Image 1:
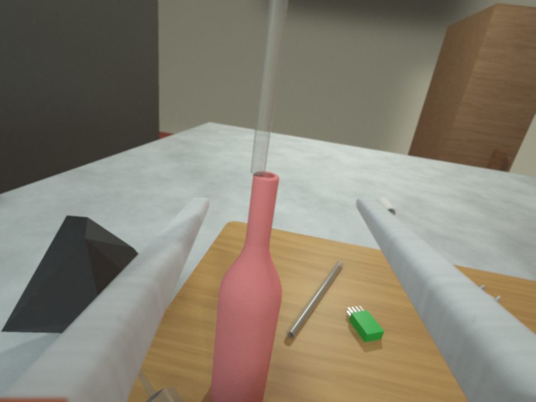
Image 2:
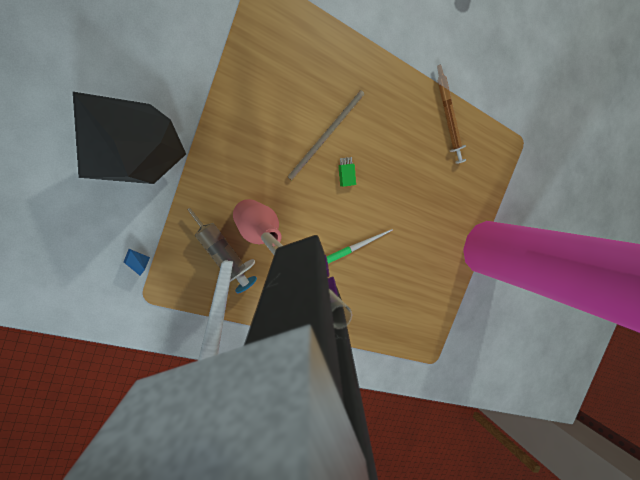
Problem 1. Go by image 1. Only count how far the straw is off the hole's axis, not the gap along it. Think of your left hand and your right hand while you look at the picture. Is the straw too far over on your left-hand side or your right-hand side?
It's too far over on the left-hand side.
